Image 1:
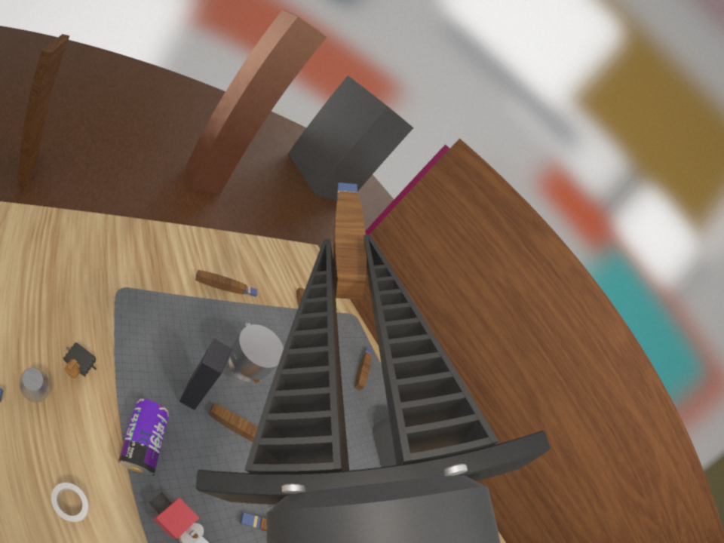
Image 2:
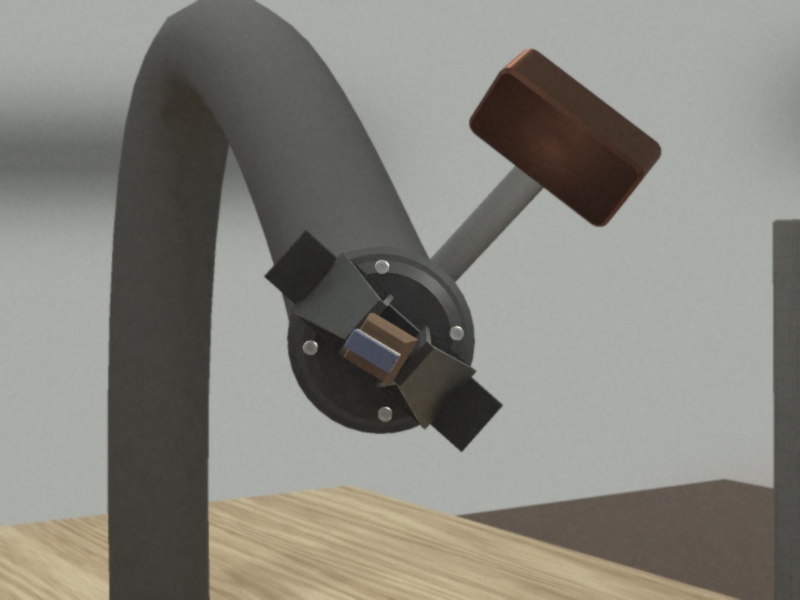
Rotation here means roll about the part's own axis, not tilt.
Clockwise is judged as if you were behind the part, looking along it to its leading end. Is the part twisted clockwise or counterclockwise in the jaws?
clockwise
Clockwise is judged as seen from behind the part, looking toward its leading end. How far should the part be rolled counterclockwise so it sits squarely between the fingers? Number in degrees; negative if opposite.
10.6
